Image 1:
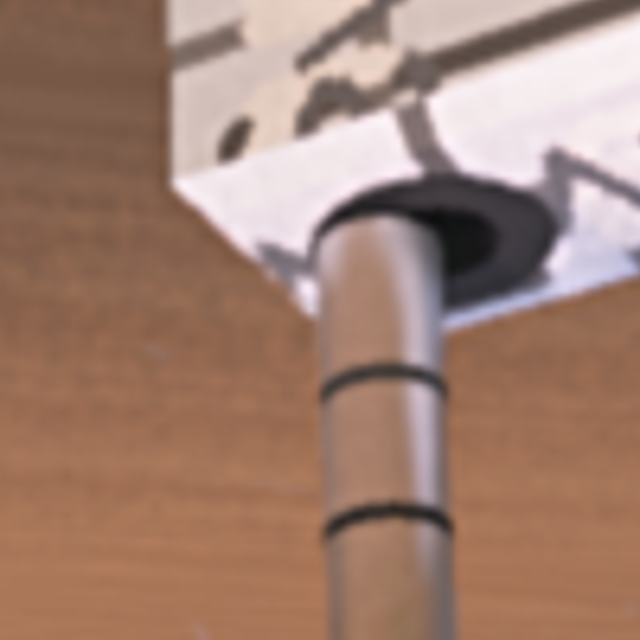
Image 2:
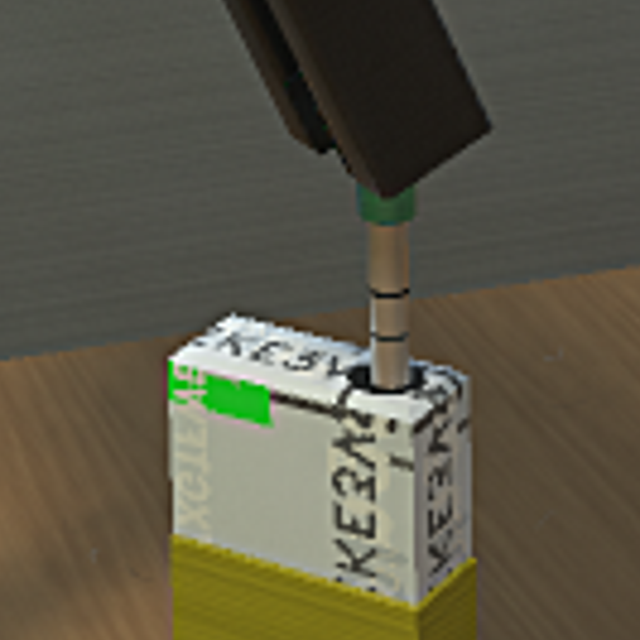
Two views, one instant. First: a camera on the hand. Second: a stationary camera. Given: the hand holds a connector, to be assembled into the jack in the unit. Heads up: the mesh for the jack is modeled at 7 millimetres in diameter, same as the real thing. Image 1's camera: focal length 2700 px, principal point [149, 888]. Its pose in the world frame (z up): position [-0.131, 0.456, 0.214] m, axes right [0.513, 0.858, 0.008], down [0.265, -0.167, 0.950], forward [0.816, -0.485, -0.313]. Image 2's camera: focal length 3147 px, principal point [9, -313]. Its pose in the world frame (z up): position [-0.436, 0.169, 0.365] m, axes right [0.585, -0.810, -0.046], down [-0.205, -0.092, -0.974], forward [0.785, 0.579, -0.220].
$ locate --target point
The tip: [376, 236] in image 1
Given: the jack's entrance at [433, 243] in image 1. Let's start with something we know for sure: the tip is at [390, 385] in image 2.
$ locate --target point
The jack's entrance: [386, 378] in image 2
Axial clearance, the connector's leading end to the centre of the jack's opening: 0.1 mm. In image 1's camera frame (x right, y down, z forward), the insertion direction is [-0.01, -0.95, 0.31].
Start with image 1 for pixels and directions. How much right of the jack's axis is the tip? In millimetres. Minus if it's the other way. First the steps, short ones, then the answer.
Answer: Tip at [376, 236], jack at [433, 243]
Gap along the axis ≈ 0.1 mm
Pushed straight in, it lands at [376, 234]
Its miss has a component of 56.4 px left
Scale that way ≈ 19.62 px/mm
Offset = 56.4 / 19.62 = 2.9 mm
Answer: -2.9
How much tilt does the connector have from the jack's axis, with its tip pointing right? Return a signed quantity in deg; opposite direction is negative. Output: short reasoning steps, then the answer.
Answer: Tip at [376, 236]
20 mm back along its center line: [390, 595]
If it were straight, that would be at [390, 595]
The difference has a component of 0.0 px right
At about 20.59 px/mm, that's 0.0 / 20.59 = 0.0 mm
Its rear end leans asin(0.0 / 20) = 0° that way
Answer: 0
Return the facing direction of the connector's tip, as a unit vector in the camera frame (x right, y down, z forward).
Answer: [-0.01, -0.95, 0.31]
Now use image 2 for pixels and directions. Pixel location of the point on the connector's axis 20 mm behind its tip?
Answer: [388, 270]
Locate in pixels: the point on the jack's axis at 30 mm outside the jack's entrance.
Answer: [382, 206]
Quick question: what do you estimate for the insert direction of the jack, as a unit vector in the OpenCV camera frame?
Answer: [0.05, 0.97, 0.22]
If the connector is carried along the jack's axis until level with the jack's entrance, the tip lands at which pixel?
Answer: [391, 386]
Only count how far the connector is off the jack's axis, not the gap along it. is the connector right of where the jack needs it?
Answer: yes
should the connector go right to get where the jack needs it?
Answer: no
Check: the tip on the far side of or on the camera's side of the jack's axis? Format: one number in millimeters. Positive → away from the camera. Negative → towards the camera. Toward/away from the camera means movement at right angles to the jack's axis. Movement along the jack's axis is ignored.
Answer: -3.0
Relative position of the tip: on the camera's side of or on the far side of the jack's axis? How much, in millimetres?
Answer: 3.0 mm to the camera's side
